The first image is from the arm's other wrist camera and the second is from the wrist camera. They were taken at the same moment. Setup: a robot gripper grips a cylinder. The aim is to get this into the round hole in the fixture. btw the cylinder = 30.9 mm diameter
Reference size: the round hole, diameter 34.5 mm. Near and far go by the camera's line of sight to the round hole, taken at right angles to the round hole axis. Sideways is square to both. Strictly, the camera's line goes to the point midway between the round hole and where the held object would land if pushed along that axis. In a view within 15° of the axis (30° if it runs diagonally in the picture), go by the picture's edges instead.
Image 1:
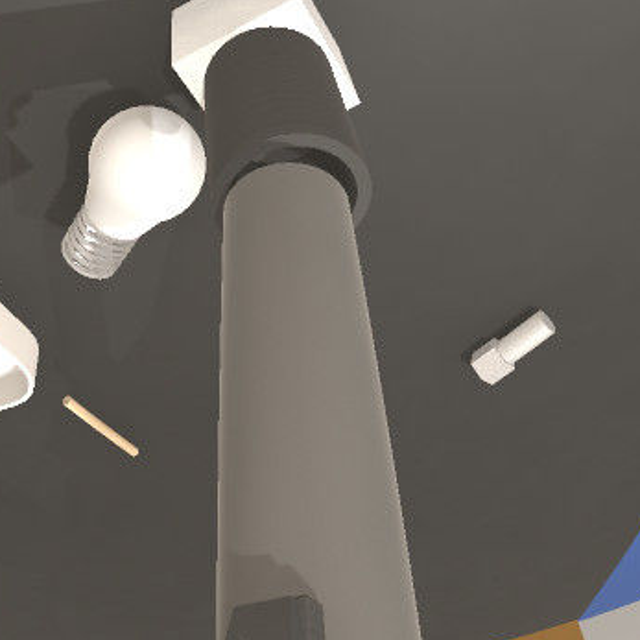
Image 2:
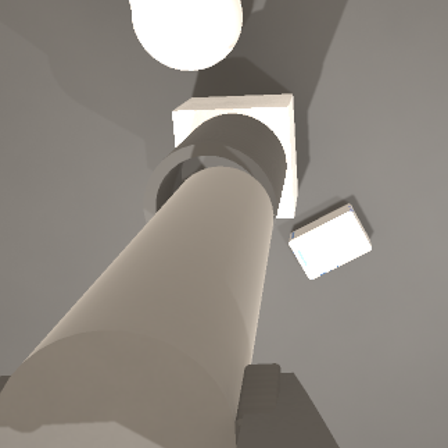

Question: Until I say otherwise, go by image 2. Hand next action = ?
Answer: Swing the cylinder's rear end 4° away from the camera, pivoting on its tip. Shift the cylinder 4 mm left and 3 mm away from the camera. Then push it straight in.
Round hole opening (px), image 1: [292, 200]
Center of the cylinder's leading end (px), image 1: [286, 212]
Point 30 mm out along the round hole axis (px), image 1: [309, 282]
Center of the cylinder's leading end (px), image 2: [222, 217]
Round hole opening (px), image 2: [210, 208]
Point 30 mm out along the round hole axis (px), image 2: [192, 241]
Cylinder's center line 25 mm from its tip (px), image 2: [211, 239]
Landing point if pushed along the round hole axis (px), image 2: [227, 207]
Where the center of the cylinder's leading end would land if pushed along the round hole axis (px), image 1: [281, 187]
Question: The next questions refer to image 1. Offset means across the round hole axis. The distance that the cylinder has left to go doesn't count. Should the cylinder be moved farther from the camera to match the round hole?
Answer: Yes
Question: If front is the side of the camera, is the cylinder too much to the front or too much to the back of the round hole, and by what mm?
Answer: Too much to the front, 5 mm.
